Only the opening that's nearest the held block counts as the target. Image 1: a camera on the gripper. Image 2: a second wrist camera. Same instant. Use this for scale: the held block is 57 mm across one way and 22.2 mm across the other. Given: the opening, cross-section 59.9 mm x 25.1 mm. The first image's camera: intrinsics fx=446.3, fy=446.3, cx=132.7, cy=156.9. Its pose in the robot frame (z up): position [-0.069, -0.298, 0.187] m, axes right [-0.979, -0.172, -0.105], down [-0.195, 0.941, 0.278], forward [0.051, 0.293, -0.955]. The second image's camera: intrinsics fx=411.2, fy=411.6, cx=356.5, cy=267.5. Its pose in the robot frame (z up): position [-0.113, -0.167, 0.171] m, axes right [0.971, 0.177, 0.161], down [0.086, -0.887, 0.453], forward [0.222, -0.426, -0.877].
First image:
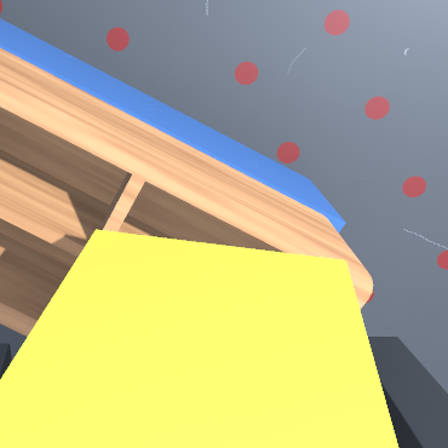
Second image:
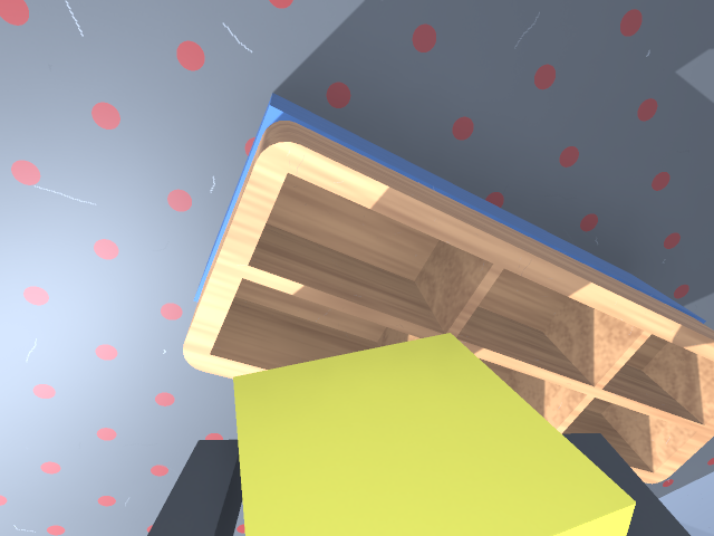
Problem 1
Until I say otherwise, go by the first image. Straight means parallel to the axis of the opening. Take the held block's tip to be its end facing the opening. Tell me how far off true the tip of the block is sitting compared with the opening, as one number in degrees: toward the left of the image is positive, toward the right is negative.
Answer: -10°

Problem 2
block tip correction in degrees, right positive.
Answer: -10

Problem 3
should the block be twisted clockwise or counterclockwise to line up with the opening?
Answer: clockwise

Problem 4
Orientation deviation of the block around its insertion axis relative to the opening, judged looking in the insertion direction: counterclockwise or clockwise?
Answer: counterclockwise

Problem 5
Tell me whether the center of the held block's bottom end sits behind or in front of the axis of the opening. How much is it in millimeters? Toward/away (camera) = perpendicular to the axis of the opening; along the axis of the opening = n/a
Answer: In front, 4.5 mm

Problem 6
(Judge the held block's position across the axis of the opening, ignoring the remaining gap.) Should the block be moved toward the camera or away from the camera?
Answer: away from the camera

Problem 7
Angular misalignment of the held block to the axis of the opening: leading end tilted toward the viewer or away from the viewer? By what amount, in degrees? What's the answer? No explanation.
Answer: Toward, 5 degrees

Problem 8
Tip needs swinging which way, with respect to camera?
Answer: Away from the camera.

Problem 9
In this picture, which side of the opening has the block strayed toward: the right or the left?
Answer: It has strayed toward the left.

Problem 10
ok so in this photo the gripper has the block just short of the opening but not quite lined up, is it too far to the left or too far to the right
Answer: too far to the left
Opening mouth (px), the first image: (222, 270)
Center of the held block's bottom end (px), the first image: (210, 282)
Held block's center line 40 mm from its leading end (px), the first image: (184, 438)
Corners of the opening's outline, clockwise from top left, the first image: (145, 180), (347, 284), (294, 352), (104, 256)
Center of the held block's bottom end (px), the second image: (351, 389)
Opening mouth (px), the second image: (329, 349)
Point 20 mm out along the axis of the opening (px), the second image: (338, 401)
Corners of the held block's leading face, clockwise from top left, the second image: (232, 376), (450, 332), (446, 399), (244, 450)
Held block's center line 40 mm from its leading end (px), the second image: (420, 524)
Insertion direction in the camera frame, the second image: [-0.16, -0.45, 0.88]
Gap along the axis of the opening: 12.6 mm
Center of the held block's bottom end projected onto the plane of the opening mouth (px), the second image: (344, 358)
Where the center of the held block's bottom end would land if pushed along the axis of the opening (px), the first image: (207, 256)

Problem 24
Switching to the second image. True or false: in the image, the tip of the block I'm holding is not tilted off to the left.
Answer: False

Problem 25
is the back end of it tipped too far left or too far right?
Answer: right
